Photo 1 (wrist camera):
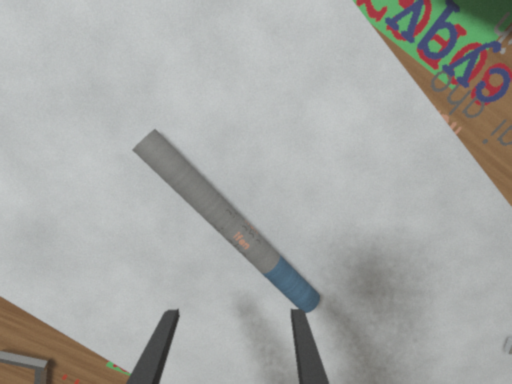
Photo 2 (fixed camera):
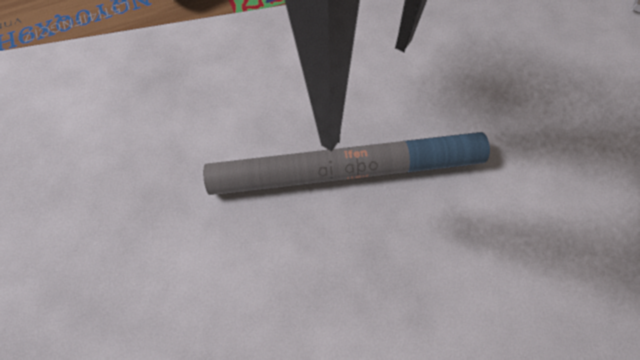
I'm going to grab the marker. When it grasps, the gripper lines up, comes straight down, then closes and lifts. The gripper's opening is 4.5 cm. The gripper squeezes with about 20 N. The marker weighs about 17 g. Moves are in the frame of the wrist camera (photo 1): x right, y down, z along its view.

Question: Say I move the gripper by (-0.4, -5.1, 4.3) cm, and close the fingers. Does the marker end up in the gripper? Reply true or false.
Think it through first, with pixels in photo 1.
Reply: Open fingertips: (191, 188) and (274, 187)
Their height above the table: 0.8 cm
Way in: a finger hits the marker at (187, 190).
Answer: false

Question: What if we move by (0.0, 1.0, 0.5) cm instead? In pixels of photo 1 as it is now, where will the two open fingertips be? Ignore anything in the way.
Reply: (183, 332) and (290, 331)

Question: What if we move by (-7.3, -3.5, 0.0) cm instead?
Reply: (0, 224) and (111, 224)

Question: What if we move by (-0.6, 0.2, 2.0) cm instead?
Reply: (178, 299) and (273, 298)
